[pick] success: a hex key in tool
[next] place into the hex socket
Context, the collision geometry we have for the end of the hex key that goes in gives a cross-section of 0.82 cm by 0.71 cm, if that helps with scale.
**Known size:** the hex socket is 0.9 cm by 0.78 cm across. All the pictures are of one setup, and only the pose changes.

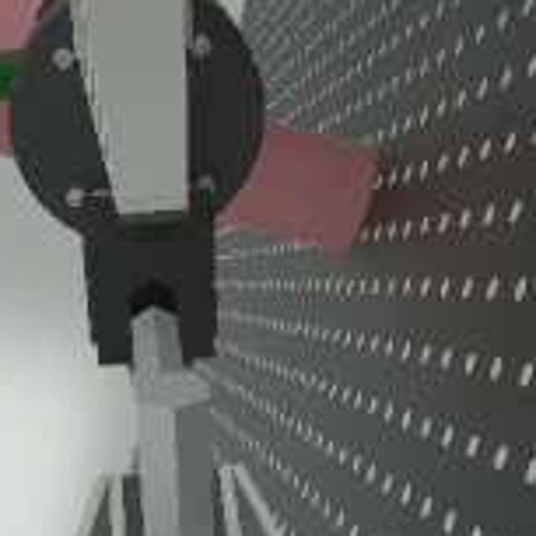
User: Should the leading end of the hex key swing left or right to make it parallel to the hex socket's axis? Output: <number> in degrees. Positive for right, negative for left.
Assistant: 0

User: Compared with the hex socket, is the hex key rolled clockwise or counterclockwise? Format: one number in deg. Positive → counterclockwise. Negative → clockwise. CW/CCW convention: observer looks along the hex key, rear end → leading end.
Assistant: 0

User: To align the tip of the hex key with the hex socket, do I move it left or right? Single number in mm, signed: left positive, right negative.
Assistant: 0
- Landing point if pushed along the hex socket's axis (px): x=151, y=305

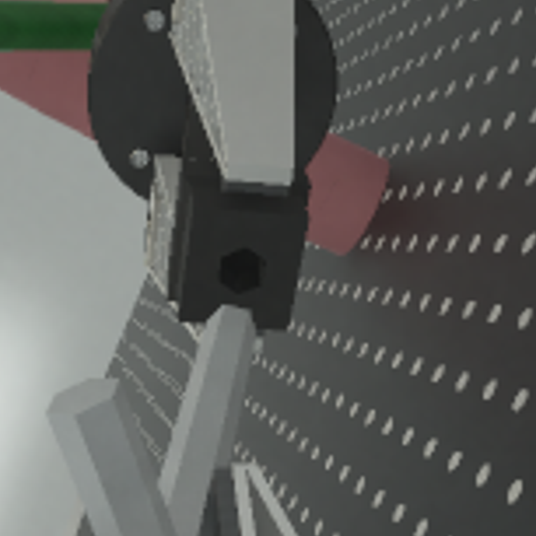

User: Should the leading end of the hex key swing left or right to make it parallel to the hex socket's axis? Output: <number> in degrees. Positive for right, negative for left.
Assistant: -9

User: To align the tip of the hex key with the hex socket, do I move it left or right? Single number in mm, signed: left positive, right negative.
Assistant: -3
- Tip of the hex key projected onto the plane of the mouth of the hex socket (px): x=222, y=270

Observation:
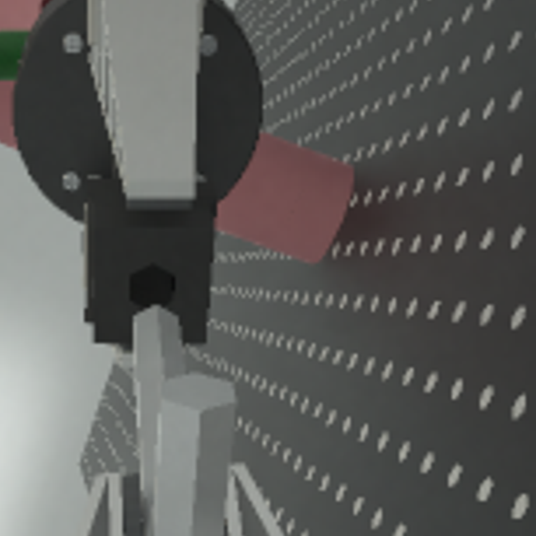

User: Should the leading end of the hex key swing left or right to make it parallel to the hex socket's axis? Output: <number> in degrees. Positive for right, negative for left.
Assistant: 0

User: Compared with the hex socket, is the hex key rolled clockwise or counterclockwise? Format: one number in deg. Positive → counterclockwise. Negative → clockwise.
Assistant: 0

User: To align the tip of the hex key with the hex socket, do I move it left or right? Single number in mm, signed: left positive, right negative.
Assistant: 0
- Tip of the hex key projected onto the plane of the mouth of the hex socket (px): x=151, y=287

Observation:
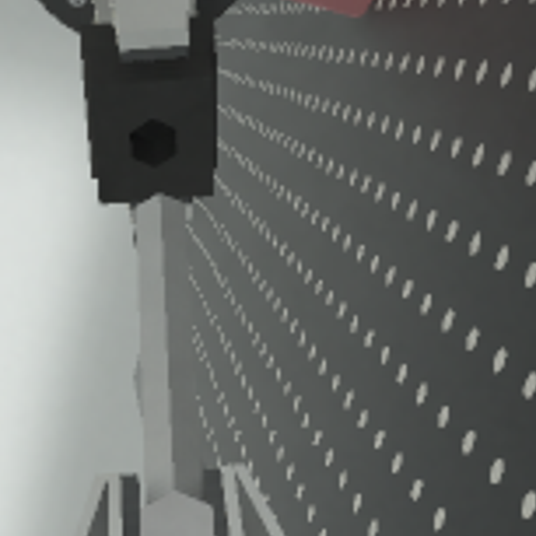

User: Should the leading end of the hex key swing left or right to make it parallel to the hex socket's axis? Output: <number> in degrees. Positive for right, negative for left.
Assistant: -1

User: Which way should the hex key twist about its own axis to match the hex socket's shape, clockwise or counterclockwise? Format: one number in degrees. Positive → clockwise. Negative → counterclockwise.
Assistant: 0
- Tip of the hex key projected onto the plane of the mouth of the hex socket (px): x=153, y=120

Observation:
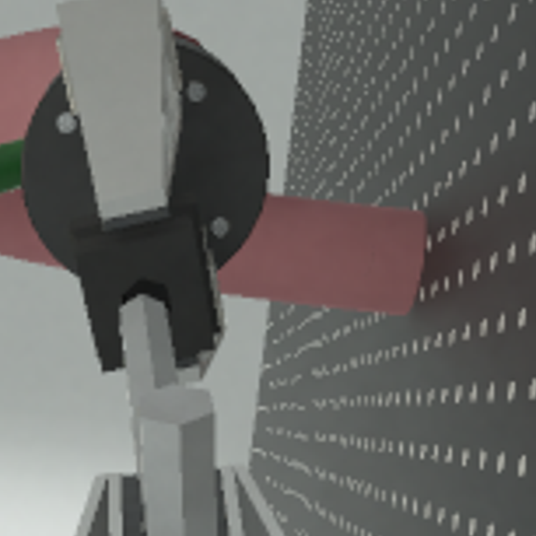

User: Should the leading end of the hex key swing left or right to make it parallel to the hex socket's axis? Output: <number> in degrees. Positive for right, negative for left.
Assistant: 3

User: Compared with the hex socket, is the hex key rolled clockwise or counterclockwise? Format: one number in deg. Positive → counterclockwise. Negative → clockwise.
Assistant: -8

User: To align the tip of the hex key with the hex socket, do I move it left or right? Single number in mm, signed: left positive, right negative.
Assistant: -1
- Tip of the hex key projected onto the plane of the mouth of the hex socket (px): x=142, y=294

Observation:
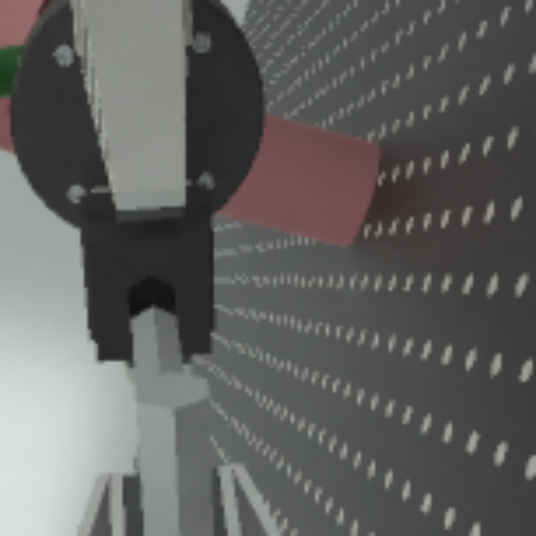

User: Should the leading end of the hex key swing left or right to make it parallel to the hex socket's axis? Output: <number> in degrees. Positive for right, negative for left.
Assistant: 0

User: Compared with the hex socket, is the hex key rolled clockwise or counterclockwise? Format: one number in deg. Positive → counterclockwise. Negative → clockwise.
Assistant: 0

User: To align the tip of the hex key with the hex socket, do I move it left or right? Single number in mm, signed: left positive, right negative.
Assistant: 0
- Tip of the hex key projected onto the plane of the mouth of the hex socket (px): x=151, y=300

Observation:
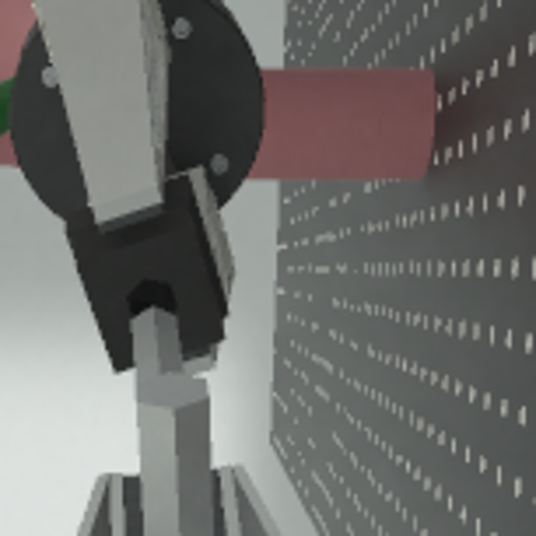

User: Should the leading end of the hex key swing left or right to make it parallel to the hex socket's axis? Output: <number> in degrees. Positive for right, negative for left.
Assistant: 0

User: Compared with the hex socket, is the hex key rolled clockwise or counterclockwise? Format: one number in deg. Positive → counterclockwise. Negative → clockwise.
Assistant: -14

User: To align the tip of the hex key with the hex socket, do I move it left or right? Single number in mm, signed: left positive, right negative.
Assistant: 0
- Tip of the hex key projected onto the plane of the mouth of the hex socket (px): x=151, y=303
